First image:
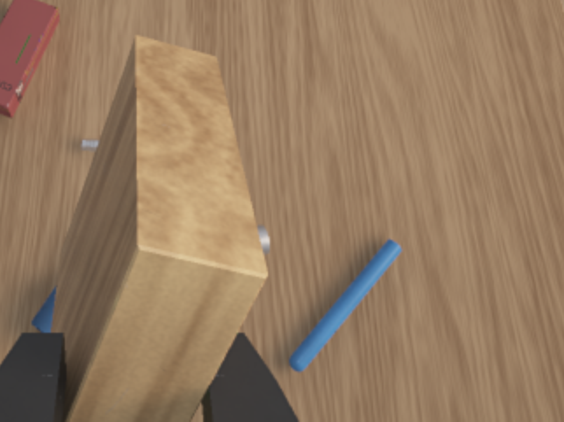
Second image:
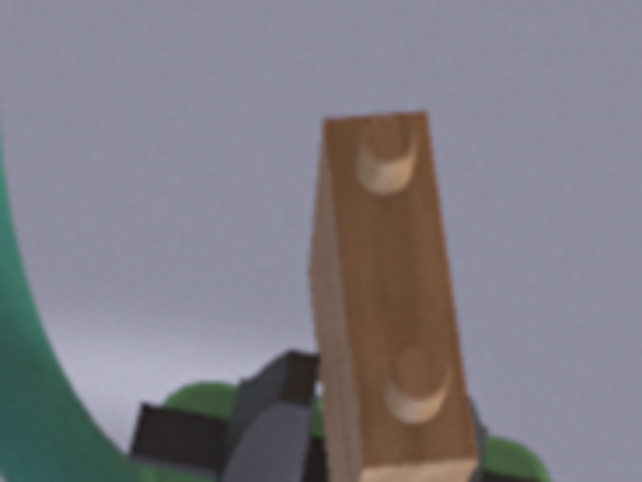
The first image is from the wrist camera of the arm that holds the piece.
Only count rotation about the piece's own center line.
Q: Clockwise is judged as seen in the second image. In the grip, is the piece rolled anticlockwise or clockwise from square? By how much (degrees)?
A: Anticlockwise, 17°
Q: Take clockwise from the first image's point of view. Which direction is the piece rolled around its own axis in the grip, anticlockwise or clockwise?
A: Clockwise
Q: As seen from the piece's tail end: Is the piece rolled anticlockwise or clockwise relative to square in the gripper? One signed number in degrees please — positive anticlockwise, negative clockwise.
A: -17
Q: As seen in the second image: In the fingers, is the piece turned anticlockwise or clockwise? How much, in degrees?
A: Anticlockwise, 17°
